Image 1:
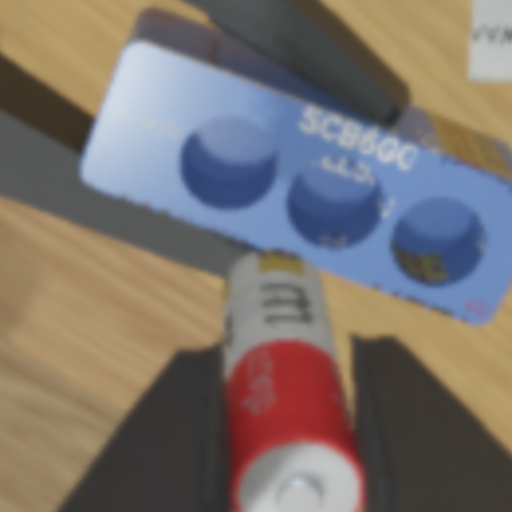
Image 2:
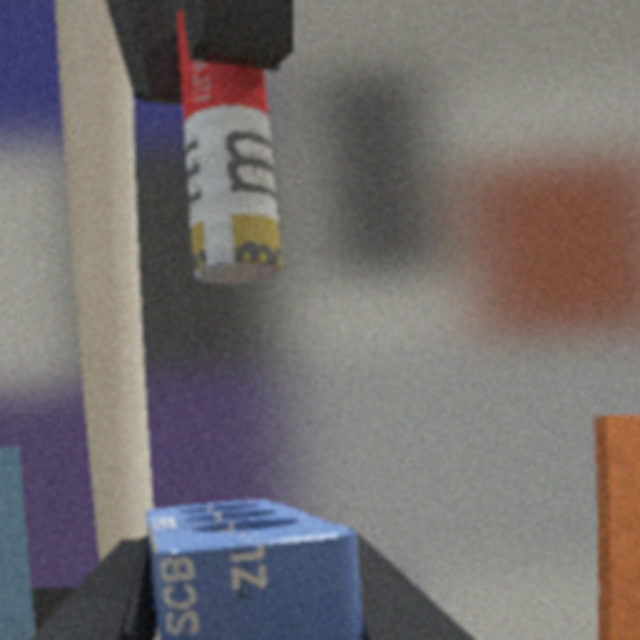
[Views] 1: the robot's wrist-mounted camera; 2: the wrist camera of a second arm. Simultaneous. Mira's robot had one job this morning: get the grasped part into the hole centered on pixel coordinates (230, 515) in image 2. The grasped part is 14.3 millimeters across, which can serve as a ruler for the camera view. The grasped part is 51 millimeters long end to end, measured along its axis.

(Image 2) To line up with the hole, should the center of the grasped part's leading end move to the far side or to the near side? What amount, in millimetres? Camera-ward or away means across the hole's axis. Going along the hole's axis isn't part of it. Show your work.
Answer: Image 2: tip at (238, 274), hole at (230, 515)
Image 1: tip at (272, 294), hole at (335, 203)
Let g be the gap along the axis, d the offset away from image 2's camera, and s the offset to the right in image 2
s ≈ 4.6 mm
In image 2 it looks 39.1 mm out along the axis: 1.0 g + 0.09 d = 39.1
In image 1 it looks -10.9 mm across the axis (right is positive): 0.77 d - 0.64 s = -10.9
Solving: g = 40.0 mm, d = -10.3 mm
Answer: 10.3 mm to the far side
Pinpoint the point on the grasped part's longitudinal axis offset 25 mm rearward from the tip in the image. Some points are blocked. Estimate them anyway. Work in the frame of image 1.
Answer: (284, 381)
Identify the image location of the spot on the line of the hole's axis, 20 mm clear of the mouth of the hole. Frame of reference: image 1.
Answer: (343, 247)
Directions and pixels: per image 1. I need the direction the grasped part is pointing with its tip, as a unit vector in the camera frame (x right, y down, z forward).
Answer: [-0.08, -0.47, 0.88]
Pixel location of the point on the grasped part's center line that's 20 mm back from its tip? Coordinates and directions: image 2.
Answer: (229, 161)
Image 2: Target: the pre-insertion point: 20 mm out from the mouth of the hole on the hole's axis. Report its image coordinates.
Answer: (221, 401)
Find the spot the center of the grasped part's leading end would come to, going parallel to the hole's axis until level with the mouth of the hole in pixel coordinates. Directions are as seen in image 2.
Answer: (258, 518)
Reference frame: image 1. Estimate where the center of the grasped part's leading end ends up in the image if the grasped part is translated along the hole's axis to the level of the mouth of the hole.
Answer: (268, 198)
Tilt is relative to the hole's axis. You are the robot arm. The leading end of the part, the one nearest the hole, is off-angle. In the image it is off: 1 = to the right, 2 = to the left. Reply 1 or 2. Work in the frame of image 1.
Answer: 2
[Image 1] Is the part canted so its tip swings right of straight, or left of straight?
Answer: Left
